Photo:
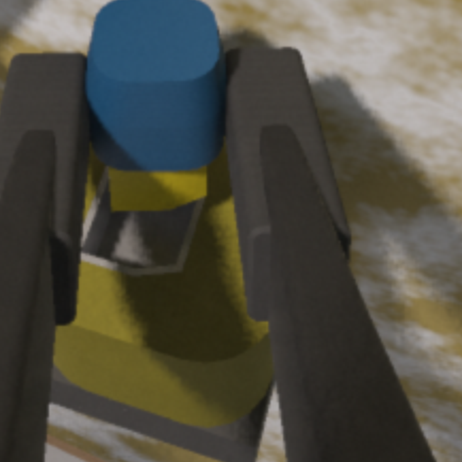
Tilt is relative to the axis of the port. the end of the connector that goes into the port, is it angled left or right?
left
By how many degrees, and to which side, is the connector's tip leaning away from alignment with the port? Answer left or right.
2 degrees, left
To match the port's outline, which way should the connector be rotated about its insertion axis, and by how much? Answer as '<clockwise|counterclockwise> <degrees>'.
clockwise 19
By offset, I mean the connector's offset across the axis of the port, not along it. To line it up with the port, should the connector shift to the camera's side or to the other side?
the camera's side
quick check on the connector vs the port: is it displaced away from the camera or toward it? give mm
away from the camera, 4 mm
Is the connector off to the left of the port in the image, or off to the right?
It's off to the right.
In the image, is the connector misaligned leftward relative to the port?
No
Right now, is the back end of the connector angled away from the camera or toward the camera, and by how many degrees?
Away from the camera, 9 degrees
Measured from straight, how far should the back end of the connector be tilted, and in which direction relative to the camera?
9°, toward the camera
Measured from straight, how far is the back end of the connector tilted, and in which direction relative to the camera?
9°, away from the camera
